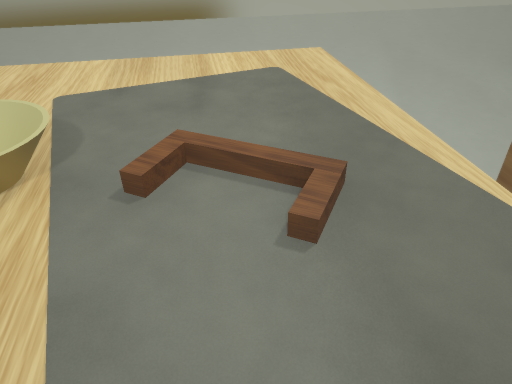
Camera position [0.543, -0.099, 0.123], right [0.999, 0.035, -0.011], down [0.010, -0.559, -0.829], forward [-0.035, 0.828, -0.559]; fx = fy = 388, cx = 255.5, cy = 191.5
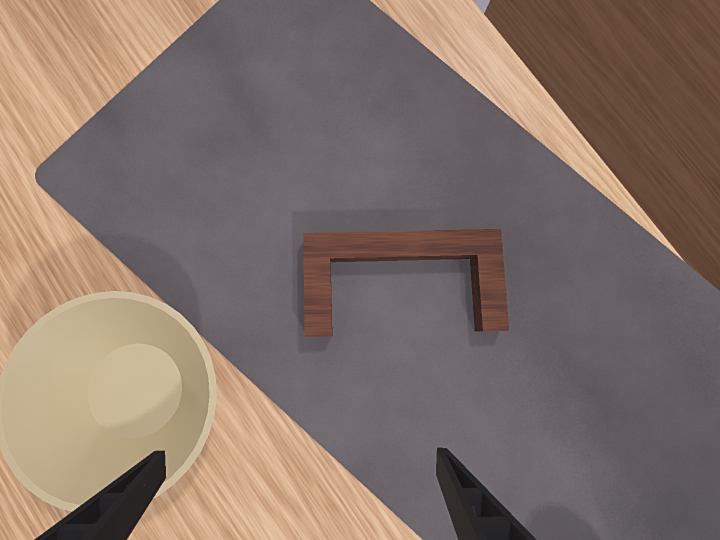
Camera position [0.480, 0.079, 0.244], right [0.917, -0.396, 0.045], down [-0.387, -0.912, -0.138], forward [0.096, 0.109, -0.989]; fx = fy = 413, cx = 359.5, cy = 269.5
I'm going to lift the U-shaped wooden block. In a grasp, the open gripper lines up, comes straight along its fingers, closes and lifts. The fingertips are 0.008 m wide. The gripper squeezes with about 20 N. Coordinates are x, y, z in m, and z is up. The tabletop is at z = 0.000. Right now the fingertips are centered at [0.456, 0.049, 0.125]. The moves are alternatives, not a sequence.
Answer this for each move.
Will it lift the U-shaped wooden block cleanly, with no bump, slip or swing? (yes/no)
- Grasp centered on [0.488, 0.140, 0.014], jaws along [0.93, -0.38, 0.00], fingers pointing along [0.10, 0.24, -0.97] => no
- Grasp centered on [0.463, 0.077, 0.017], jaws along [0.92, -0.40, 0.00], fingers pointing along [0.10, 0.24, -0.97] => no
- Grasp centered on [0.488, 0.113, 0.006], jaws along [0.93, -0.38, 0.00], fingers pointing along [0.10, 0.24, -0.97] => yes
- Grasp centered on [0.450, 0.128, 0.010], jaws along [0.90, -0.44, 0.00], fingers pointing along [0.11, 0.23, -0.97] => no
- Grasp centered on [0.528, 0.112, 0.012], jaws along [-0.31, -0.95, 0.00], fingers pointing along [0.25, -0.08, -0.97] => yes
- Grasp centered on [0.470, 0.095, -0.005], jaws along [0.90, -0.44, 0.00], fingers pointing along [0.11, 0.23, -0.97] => no
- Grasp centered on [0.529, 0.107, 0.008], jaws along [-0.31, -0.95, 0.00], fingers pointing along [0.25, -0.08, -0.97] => yes
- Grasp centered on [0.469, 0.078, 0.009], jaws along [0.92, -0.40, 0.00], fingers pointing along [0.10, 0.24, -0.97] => yes
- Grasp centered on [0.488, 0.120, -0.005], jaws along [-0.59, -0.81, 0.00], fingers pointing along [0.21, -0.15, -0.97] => no
